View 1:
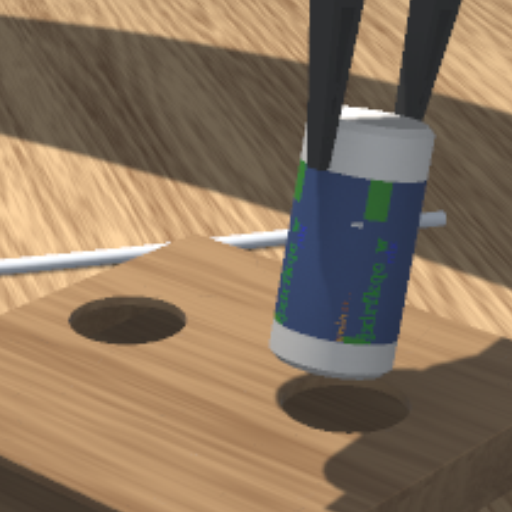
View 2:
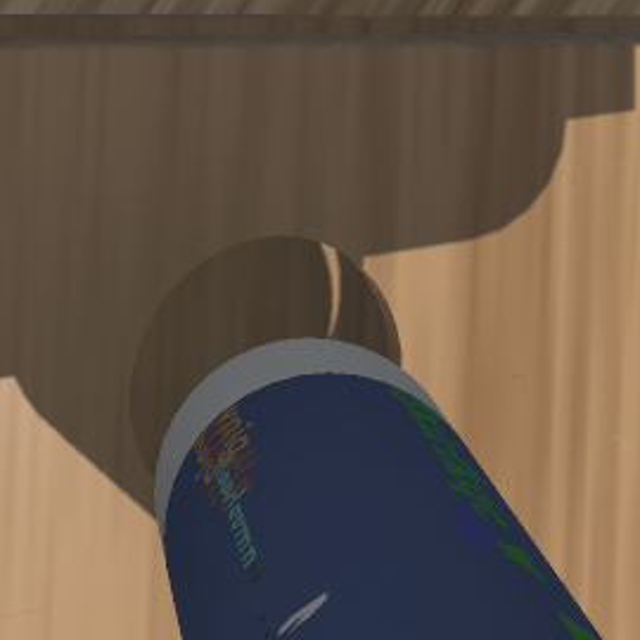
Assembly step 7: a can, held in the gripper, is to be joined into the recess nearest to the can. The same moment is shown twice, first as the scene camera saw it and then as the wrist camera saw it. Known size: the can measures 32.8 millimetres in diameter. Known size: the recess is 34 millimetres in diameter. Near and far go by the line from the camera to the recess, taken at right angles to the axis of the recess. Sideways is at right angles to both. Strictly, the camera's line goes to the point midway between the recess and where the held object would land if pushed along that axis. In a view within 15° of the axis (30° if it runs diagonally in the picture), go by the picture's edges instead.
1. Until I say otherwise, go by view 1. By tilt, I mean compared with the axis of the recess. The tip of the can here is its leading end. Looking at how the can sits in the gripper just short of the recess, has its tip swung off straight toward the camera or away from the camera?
Its tip has swung 11° toward the camera.

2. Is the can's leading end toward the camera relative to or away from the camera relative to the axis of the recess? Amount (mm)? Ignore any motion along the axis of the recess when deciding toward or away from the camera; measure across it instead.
Away, 3.9 mm

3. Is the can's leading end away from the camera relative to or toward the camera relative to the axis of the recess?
Away

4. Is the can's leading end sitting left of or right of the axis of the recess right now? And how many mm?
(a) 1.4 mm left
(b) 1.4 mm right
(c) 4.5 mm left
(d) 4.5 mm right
c

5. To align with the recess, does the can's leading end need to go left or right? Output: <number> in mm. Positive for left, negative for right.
-4.5

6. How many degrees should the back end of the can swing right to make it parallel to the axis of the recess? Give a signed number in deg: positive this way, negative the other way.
-8
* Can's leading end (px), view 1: (329, 362)
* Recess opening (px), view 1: (345, 403)
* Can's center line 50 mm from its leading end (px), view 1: (361, 178)
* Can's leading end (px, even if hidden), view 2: (304, 482)
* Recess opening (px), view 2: (269, 383)
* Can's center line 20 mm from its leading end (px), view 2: (358, 604)
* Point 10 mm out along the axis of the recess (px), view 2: (310, 427)
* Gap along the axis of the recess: 9.8 mm
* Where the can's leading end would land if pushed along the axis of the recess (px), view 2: (264, 435)
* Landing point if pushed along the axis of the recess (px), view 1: (328, 396)
